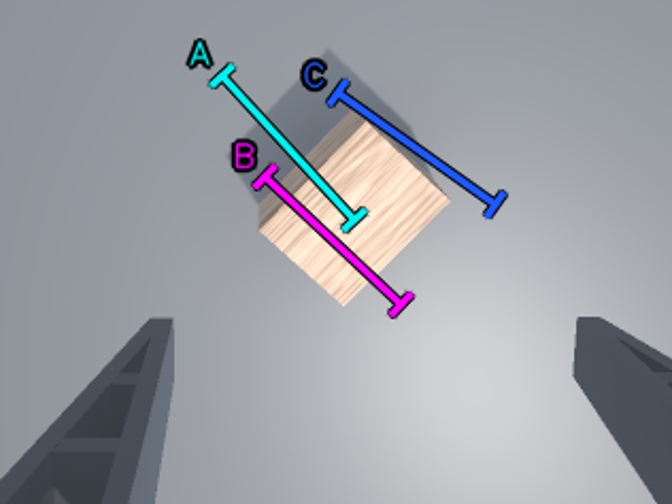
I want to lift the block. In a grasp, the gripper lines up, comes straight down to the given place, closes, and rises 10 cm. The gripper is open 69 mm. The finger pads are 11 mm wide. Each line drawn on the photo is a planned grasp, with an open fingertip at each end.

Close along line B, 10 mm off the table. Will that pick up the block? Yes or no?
Yes
